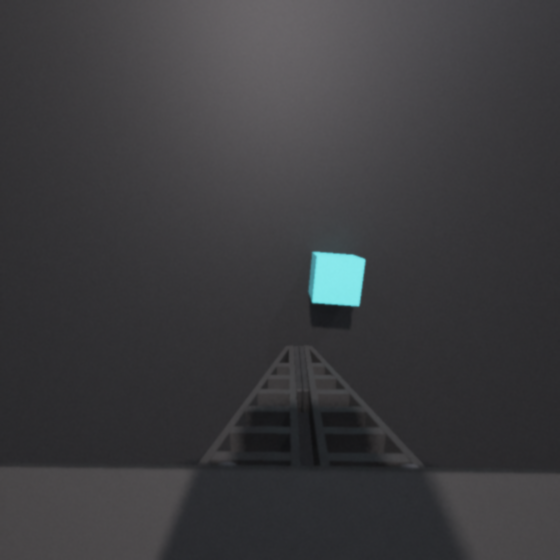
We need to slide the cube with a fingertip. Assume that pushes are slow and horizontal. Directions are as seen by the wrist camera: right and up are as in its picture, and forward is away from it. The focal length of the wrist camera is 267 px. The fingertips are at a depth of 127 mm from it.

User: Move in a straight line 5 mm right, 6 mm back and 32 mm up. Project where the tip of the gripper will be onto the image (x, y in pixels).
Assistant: [311, 289]

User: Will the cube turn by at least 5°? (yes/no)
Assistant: yes
